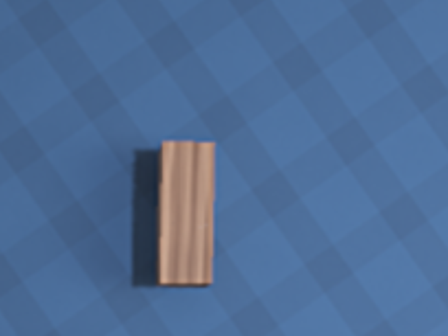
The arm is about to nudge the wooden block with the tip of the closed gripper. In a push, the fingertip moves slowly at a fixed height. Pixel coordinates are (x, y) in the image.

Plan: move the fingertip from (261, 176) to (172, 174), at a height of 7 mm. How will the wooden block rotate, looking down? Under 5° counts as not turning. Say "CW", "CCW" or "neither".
CCW

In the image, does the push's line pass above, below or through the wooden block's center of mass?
Above it

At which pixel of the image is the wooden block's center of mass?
(184, 216)

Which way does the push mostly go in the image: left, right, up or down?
left
